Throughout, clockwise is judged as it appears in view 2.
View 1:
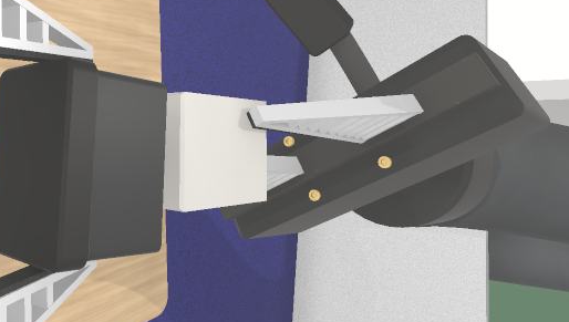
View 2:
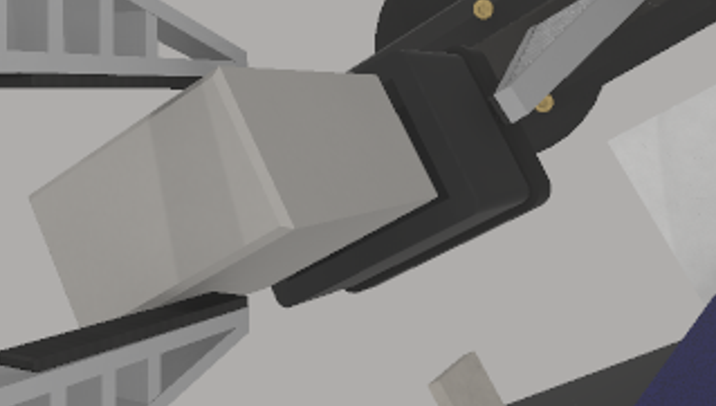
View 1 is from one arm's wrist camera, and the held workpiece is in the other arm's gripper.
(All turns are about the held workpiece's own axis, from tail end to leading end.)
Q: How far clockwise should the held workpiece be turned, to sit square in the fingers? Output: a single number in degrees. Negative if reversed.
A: 29
